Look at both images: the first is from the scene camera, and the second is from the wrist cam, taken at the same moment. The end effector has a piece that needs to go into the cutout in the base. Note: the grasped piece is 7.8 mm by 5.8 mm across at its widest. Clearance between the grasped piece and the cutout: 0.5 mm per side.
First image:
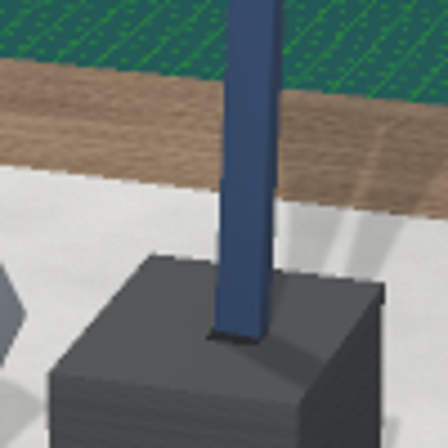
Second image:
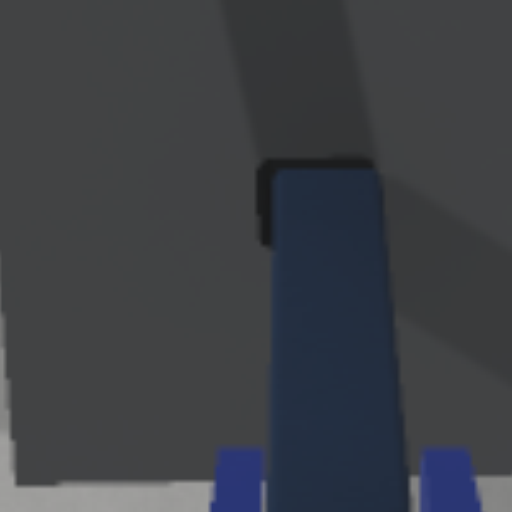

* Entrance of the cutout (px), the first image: (237, 334)
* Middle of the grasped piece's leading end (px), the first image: (242, 326)
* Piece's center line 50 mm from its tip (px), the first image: (254, 40)
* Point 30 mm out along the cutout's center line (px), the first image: (238, 162)
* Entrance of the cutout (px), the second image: (317, 203)
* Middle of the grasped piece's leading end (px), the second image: (328, 208)
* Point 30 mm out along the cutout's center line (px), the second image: (301, 337)
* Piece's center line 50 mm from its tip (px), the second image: (336, 469)
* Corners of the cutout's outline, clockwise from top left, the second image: (254, 159), (376, 156), (379, 247), (258, 250)
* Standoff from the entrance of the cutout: 1.5 mm
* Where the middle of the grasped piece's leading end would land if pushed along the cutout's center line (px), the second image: (328, 202)
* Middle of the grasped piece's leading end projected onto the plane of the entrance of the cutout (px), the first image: (242, 335)
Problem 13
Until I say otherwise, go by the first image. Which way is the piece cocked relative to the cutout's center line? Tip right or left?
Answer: Left
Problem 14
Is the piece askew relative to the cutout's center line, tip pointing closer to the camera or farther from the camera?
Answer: Farther
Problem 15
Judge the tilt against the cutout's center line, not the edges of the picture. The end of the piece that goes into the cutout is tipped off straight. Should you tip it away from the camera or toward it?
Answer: toward
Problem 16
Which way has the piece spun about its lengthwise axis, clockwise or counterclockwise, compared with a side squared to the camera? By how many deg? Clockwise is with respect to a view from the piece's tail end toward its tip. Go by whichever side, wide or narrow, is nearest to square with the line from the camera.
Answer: Hard to tell from this view: probably between 41° clockwise and 2° counterclockwise. A closer look or another angle would help.
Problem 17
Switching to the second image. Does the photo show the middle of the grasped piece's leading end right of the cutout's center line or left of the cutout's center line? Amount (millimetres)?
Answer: Right, 0.8 mm
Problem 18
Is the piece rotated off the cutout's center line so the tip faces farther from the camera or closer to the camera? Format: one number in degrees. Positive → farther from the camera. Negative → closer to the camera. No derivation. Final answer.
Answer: -1
